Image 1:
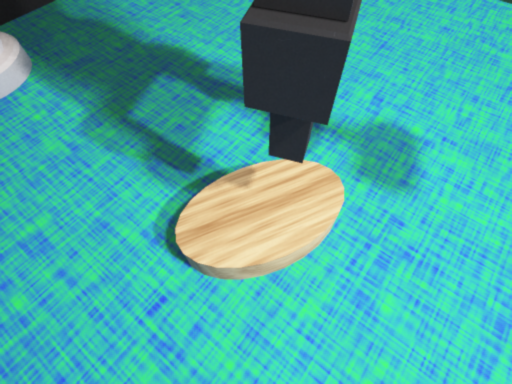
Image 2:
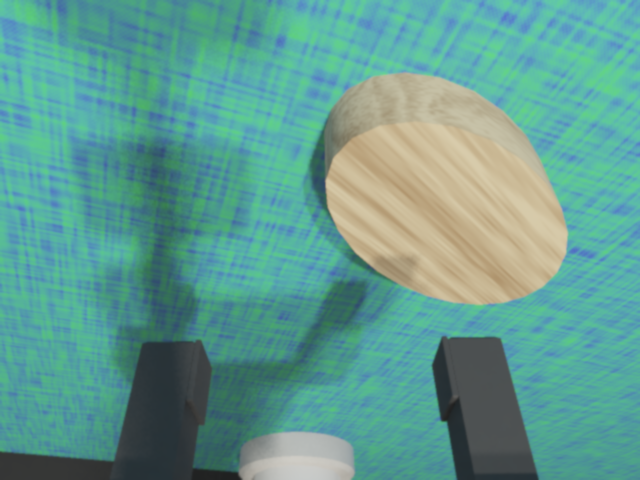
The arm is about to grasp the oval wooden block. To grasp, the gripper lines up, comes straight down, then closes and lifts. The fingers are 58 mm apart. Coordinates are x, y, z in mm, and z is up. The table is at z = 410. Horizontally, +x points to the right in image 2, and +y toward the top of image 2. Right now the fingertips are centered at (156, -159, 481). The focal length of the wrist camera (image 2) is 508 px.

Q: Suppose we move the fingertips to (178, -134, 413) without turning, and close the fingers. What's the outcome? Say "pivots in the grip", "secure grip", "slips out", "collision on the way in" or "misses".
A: collision on the way in

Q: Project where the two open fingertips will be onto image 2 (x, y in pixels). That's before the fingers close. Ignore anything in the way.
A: (295, 109) and (487, 106)
